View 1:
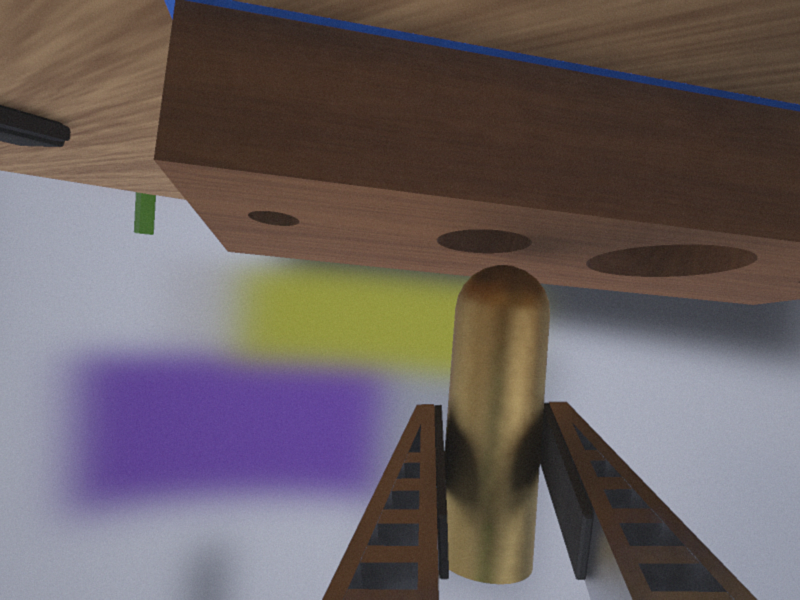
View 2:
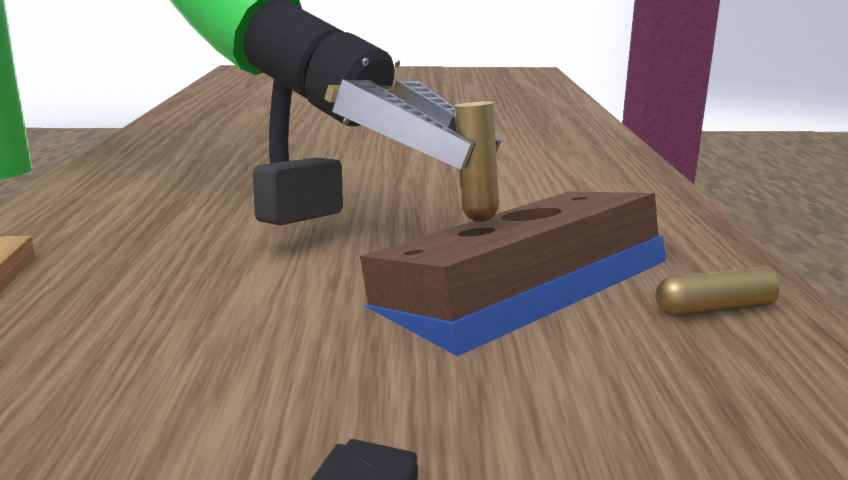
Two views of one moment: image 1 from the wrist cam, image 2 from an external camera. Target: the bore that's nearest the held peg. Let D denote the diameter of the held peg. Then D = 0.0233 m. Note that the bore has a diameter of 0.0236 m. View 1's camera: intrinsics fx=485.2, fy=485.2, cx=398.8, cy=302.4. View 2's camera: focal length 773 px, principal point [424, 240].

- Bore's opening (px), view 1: [483, 242]
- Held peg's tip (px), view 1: [505, 266]
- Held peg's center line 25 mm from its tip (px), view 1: [497, 365]
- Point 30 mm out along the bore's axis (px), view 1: [477, 362]
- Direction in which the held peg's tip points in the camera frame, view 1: [0.08, -1.00, 0.04]
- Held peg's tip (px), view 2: [481, 221]
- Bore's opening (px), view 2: [476, 231]
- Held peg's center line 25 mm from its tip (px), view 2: [478, 181]
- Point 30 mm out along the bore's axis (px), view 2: [470, 184]
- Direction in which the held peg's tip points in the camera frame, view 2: [0.08, 0.96, 0.26]
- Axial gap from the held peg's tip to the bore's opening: 5.6 mm
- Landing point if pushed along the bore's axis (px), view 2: [482, 229]
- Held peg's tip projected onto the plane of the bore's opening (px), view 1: [505, 244]
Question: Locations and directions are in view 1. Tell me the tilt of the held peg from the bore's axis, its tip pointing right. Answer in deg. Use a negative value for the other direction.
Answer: 2
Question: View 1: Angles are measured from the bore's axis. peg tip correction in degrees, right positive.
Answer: -2
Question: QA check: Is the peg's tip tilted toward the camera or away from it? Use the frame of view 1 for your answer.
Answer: The tip is tilted 5° toward the camera.
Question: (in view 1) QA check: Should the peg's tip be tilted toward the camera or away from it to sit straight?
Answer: The tip should be tilted 5° away from the camera.
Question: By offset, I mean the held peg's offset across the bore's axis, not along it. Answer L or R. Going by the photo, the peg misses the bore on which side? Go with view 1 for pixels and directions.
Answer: R
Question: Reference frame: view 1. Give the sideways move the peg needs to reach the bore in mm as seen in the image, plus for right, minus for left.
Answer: -5.6 mm
